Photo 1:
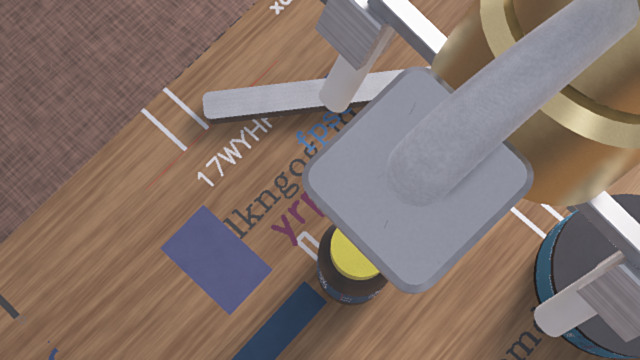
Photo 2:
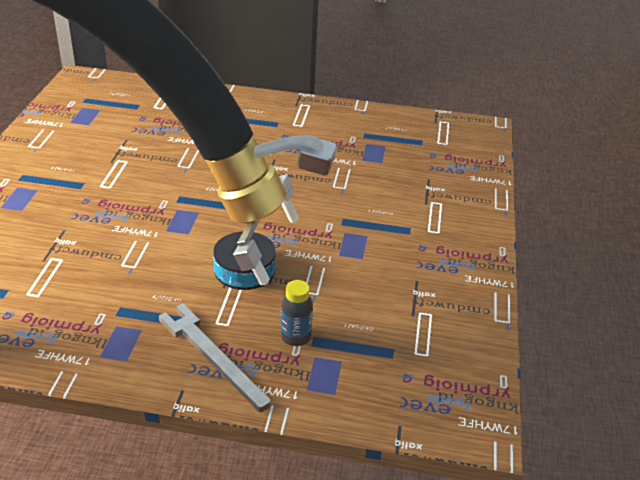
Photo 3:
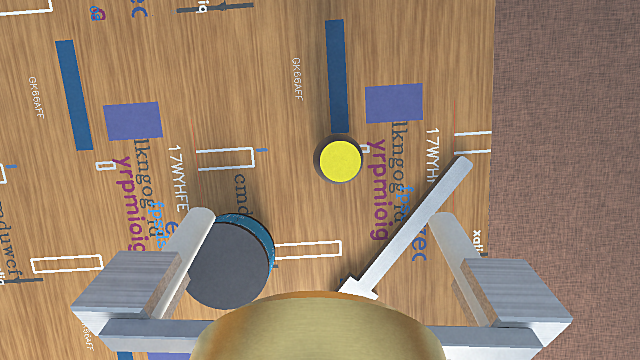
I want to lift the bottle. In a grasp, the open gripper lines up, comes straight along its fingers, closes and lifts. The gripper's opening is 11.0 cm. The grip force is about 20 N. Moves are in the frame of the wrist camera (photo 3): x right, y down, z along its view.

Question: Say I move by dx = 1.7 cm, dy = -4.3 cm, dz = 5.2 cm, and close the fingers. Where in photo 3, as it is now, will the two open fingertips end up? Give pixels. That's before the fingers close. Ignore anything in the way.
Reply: (268, 144) and (419, 147)

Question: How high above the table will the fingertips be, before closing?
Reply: 6.7 cm

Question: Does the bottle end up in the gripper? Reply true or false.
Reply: true

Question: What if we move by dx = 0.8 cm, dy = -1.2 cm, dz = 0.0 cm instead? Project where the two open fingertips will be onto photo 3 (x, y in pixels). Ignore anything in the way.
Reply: (232, 190) and (442, 194)

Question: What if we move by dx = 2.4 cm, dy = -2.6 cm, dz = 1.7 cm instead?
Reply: (268, 165) and (454, 168)

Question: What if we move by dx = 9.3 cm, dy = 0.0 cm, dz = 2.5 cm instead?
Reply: (382, 208) and (559, 211)

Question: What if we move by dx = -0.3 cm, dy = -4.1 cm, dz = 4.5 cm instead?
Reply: (238, 146) and (395, 149)
